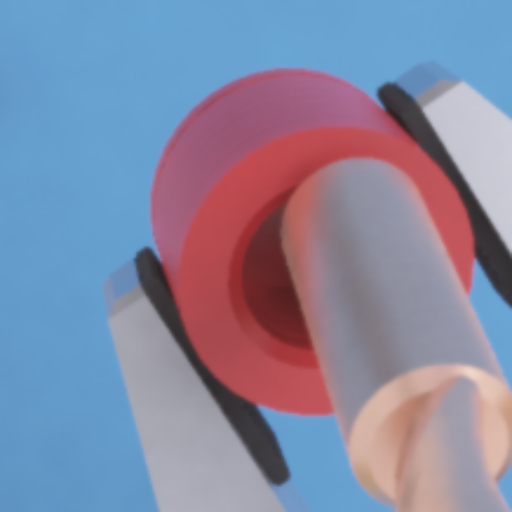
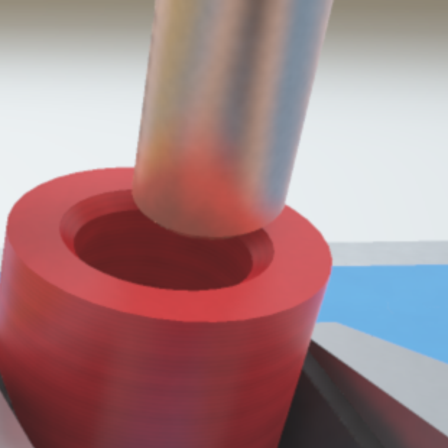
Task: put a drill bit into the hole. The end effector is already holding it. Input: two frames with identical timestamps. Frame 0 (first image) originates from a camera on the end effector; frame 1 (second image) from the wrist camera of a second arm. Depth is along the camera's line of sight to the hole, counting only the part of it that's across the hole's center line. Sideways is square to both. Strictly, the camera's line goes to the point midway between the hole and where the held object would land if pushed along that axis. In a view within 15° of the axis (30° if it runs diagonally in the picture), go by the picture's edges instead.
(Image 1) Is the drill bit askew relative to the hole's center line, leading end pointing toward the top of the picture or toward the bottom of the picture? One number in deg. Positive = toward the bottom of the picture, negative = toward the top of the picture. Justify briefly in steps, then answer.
Leading end at (350, 219)
30 mm back along its center line: (413, 383)
If it were straight, that would be at (422, 320)
The difference has a component of 64.4 px toward the bottom of the picture
At about 12.58 px/mm, that's 64.4 / 12.58 = 5.1 mm
Its rear end leans asin(5.1 / 30) = 10° that way, so its leading end points toward the top of the picture
So: -10
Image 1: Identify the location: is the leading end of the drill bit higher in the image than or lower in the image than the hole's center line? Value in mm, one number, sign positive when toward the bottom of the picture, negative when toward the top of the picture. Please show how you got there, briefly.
Leading end at (350, 219), hole at (325, 275)
Gap along the axis ≈ 1.2 mm
Pushed straight in, it lands at (347, 216)
Its miss has a component of 59.4 px toward the top of the picture
Scale that way ≈ 10.93 px/mm
Offset = 59.4 / 10.93 = 5.4 mm
So: -5.4
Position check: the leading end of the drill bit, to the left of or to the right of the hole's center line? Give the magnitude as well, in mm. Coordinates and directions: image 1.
Right, 1.5 mm
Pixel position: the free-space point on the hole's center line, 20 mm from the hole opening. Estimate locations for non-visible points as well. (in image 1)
(367, 344)
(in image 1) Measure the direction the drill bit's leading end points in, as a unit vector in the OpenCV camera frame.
[0.00, -0.60, 0.80]
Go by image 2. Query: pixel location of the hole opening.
(164, 236)
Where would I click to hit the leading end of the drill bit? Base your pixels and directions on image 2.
(205, 203)
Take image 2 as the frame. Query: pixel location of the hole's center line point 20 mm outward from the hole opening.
(213, 5)
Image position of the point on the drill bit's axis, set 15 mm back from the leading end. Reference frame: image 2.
(233, 49)
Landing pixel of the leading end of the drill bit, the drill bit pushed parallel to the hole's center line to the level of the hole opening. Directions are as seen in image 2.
(202, 215)
